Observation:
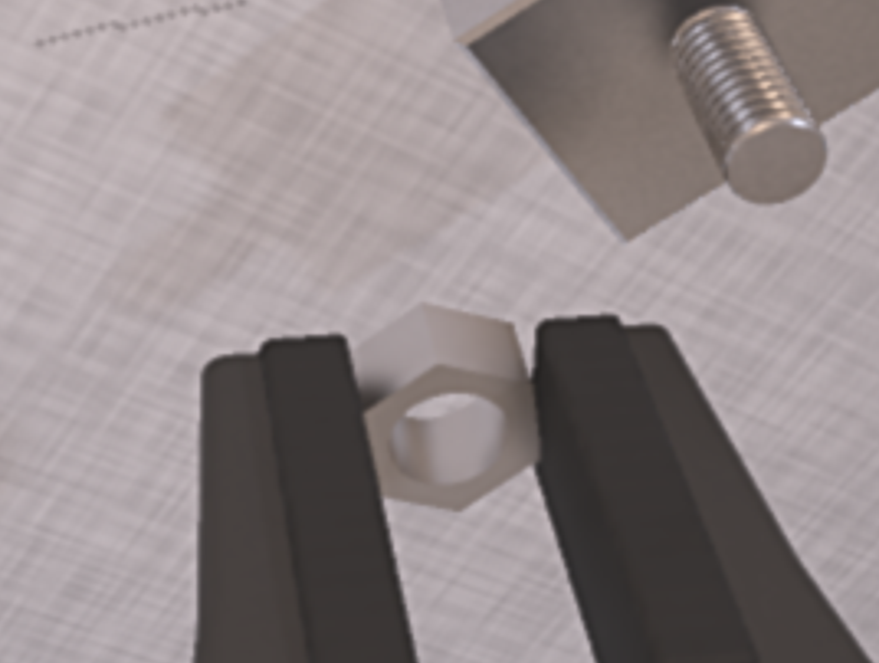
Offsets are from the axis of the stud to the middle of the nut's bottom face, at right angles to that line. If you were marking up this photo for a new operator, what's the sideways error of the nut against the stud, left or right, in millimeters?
Left, 28.9 mm

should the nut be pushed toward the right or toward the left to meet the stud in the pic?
toward the right

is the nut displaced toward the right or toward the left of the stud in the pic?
toward the left

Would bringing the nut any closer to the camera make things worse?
No
